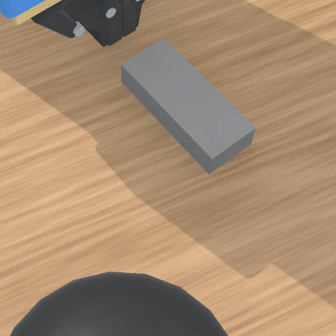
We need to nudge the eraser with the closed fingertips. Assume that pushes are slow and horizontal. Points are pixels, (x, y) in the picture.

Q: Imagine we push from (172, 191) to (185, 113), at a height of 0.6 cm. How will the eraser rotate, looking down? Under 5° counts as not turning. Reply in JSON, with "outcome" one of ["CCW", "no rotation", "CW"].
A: {"outcome": "CCW"}
